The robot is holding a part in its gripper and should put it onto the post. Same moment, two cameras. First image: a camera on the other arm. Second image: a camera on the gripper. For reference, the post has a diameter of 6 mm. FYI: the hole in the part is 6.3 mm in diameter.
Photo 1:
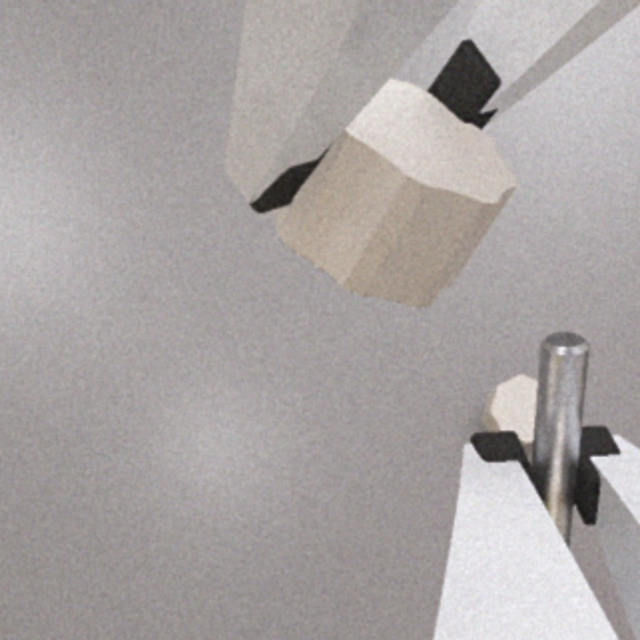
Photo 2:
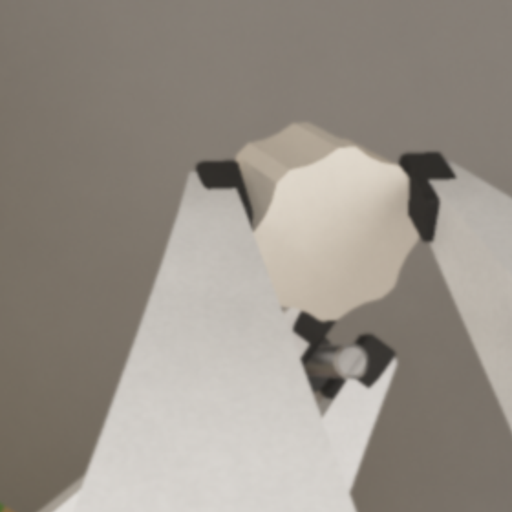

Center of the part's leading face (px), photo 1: [358, 238]
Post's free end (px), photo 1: [565, 339]
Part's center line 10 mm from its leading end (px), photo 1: [395, 174]
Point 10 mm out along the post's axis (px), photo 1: [572, 261]
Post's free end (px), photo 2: [352, 361]
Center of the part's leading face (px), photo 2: [293, 203]
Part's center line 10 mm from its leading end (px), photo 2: [319, 223]
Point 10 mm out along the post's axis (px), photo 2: [367, 361]
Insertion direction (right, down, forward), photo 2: [-0.03, 0.16, 0.99]
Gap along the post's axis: 10 mm
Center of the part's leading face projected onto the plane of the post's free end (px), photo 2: [282, 212]
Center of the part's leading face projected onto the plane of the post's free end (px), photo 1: [359, 309]

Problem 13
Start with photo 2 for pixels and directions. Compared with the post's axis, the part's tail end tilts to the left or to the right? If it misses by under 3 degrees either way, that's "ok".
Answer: Right

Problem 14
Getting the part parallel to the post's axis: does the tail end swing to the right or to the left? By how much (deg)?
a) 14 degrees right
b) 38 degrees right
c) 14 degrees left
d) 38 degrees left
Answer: c

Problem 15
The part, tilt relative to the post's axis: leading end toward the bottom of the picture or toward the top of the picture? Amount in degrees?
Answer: 26 degrees up

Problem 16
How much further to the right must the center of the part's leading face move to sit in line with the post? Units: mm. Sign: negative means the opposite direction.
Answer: 11

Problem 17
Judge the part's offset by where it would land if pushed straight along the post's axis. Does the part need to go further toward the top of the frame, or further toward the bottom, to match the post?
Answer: Further toward the bottom
